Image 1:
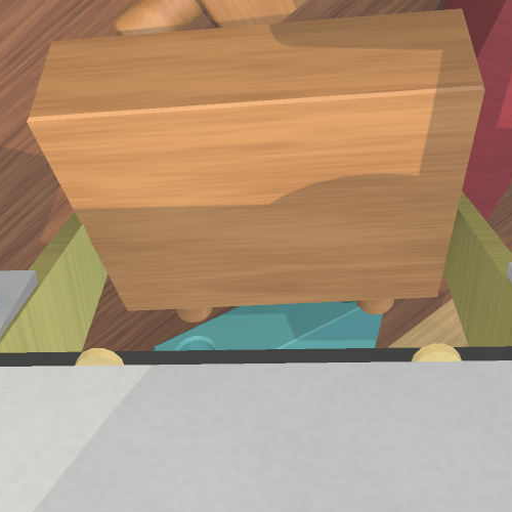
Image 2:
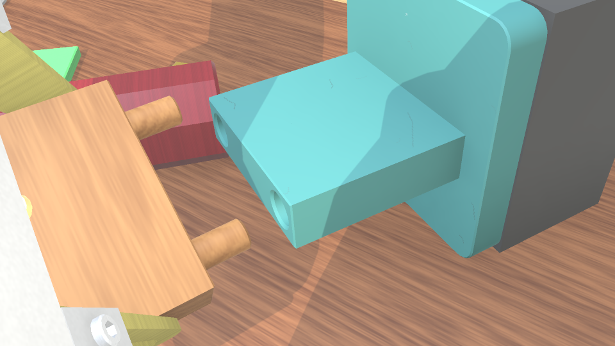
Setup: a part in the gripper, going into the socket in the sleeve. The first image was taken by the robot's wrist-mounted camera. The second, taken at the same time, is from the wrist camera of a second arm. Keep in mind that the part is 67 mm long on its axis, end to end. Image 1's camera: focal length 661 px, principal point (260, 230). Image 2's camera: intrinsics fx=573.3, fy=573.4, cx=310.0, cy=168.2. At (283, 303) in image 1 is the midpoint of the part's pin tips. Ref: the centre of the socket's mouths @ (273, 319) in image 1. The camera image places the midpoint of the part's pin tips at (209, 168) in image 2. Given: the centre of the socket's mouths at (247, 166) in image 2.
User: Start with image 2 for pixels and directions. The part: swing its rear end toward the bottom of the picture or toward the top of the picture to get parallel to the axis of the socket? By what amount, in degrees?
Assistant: 3° up
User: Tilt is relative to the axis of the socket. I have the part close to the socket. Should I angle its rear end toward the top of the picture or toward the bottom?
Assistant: Top
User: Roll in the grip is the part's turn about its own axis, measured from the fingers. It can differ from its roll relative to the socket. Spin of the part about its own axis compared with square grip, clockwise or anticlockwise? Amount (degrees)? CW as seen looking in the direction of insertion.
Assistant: 0°
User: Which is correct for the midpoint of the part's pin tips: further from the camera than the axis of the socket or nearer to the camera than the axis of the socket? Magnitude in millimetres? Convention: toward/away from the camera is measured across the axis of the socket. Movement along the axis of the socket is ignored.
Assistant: 0.6 mm nearer
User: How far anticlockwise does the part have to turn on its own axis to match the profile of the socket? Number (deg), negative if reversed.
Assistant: 29
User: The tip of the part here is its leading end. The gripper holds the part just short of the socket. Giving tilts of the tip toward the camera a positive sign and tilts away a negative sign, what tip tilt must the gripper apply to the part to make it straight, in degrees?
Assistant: +3°
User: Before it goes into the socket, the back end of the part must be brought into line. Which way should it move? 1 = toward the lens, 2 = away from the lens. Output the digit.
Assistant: 2
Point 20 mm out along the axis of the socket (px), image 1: (271, 271)
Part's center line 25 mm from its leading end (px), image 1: (274, 237)
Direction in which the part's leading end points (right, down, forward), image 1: [0.10, 0.59, 0.80]
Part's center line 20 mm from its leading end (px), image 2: (136, 200)
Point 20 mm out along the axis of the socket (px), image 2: (176, 192)
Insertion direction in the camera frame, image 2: [0.88, -0.34, 0.34]
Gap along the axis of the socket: 9.9 mm
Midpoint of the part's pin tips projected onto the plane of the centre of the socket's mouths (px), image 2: (244, 156)
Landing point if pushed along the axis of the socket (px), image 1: (283, 325)
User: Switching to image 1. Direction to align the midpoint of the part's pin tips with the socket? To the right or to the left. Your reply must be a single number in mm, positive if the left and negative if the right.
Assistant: 2.4
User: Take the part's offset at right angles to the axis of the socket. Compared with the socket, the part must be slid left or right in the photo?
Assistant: Left
